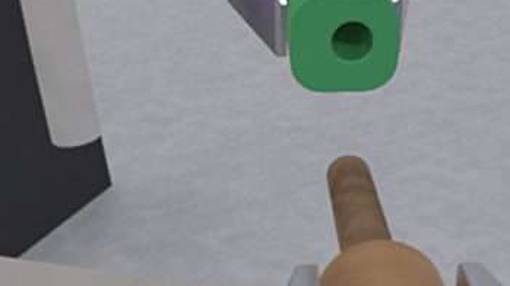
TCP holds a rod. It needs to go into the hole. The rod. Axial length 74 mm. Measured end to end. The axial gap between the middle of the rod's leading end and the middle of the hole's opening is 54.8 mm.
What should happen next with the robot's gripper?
Tilt the rod's back end 10° away from the camera, pivoting on its tip. Move the rod 0.008 m right and 0.004 m towards the camera. Then guide it straight in.
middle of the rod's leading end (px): (348,175)
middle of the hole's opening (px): (352,42)
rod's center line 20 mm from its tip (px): (359,217)
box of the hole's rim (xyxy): [331, 22, 373, 62]
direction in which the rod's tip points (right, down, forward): [-0.01, -0.30, 0.95]
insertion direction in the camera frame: [-0.04, -0.46, 0.89]
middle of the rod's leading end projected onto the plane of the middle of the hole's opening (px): (324,64)
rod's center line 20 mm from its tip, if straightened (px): (361,234)
